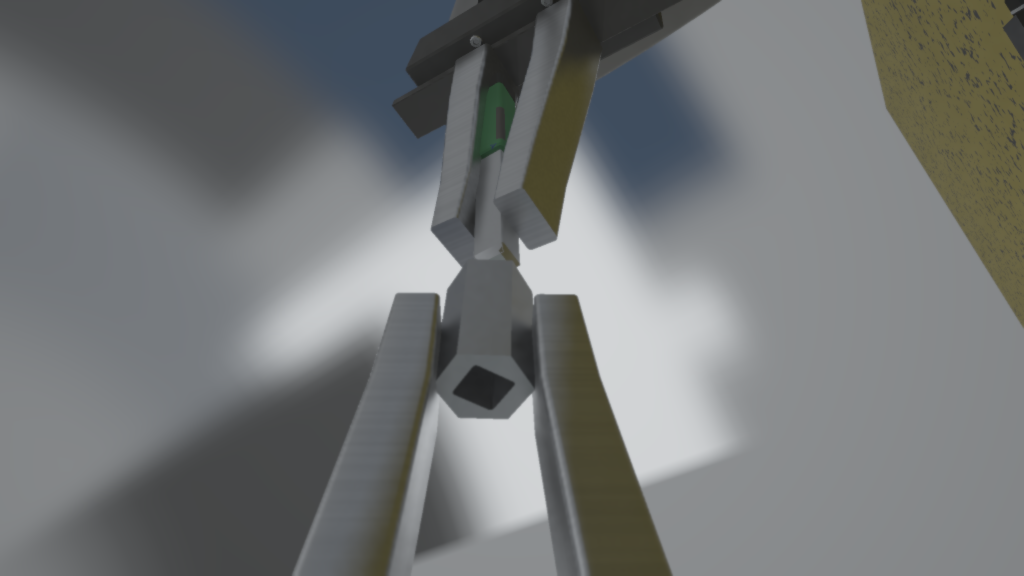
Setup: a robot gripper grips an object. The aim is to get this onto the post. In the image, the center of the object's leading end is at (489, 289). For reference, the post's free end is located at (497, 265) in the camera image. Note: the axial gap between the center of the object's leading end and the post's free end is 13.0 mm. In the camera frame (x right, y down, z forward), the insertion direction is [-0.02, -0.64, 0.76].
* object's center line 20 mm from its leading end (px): (486, 343)
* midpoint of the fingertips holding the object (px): (486, 327)
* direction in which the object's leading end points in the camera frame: [0.01, -0.59, 0.80]
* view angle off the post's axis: 38°
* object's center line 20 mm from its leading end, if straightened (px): (489, 347)
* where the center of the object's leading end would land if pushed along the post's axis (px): (490, 257)
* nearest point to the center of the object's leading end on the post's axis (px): (497, 297)
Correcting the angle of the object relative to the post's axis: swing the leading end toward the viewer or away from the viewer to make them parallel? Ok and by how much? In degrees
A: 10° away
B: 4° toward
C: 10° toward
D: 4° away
B
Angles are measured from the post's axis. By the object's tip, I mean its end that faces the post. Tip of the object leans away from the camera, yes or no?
Yes
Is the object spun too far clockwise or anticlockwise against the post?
anticlockwise
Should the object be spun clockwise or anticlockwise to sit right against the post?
clockwise
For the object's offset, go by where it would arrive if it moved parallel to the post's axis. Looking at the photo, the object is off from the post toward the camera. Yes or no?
Yes
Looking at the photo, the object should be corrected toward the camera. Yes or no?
No
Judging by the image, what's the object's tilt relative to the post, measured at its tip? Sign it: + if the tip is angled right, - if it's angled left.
2°
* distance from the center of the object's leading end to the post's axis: 3 mm
